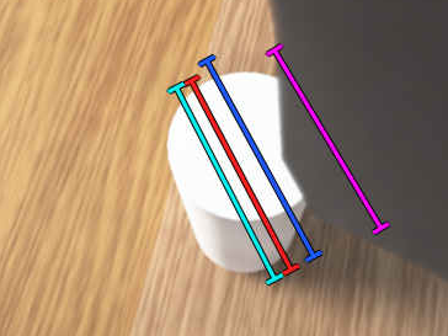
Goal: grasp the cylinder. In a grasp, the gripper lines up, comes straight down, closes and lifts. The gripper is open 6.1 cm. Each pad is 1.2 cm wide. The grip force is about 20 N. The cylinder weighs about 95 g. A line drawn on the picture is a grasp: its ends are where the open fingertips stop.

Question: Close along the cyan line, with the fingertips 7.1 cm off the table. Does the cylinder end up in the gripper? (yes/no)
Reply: yes
